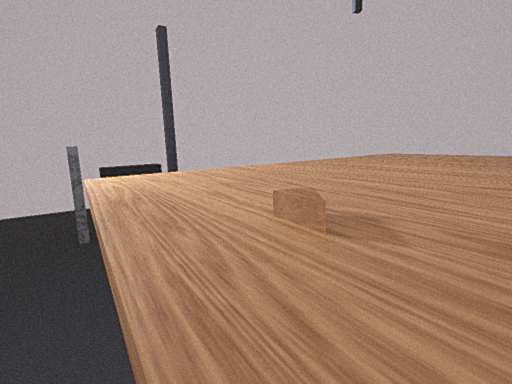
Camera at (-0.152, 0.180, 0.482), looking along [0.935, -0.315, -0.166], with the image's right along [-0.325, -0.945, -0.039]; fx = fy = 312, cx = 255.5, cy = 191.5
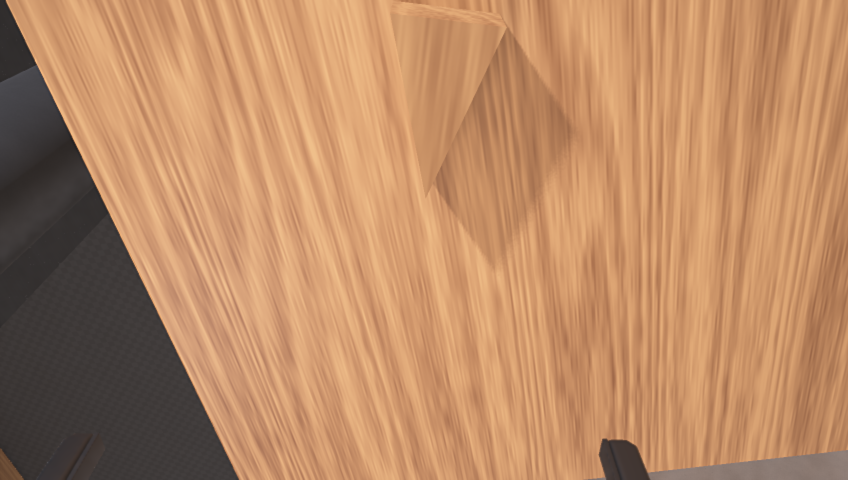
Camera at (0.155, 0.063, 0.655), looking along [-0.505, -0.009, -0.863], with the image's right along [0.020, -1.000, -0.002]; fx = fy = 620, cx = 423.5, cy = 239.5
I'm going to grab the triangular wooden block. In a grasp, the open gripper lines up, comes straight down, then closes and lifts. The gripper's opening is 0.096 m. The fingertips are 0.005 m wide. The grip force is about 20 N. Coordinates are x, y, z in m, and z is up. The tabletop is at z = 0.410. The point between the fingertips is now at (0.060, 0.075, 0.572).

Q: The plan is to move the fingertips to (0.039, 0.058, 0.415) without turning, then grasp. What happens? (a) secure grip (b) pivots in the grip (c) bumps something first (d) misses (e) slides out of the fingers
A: d

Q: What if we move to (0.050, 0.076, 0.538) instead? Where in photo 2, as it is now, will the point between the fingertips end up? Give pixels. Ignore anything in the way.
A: (364, 362)
